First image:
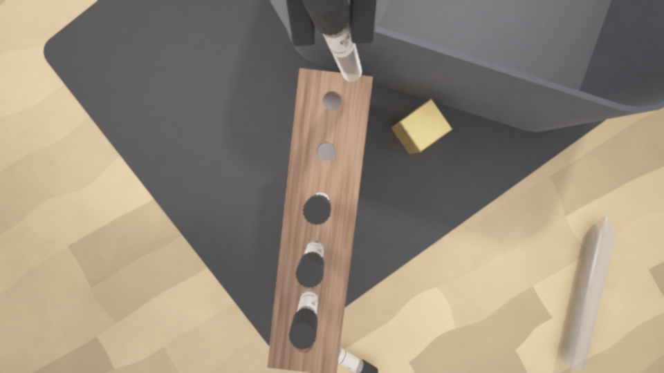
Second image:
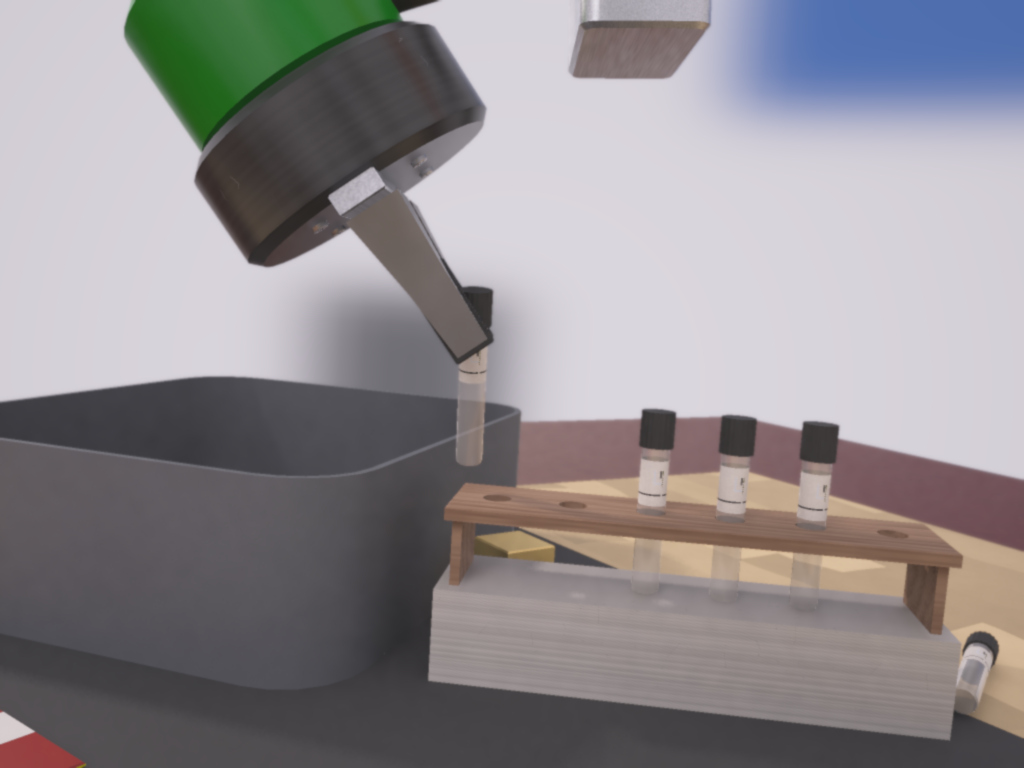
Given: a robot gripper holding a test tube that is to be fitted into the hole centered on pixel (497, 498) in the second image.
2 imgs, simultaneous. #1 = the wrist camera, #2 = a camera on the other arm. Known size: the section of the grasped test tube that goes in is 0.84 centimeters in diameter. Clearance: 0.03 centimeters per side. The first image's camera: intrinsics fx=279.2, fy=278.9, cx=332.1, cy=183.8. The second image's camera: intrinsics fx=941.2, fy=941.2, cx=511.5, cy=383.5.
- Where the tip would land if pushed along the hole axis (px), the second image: (467, 489)
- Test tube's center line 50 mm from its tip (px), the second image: (475, 309)
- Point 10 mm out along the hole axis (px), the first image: (332, 95)
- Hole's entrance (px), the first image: (332, 100)

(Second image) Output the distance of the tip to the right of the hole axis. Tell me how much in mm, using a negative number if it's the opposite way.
-10
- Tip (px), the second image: (468, 461)
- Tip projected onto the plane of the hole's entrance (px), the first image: (350, 79)
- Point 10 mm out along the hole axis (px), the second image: (499, 466)
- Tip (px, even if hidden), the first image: (352, 72)
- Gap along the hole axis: 9 mm
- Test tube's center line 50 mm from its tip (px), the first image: (328, 5)
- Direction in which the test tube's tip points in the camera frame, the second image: [-0.05, 0.95, 0.30]

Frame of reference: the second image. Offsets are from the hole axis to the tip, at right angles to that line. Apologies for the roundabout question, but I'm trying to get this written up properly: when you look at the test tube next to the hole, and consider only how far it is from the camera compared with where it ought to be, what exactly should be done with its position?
Move it closer to the camera

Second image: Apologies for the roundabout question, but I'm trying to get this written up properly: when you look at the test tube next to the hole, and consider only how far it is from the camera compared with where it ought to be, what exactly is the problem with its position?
It's too far from the camera

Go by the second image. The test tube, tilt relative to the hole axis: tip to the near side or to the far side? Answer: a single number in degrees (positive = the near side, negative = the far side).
-11.0

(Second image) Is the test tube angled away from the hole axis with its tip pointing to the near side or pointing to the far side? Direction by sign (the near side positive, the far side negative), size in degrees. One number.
-11.0

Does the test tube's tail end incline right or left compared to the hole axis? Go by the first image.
Left

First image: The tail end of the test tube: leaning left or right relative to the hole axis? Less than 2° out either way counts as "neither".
Left
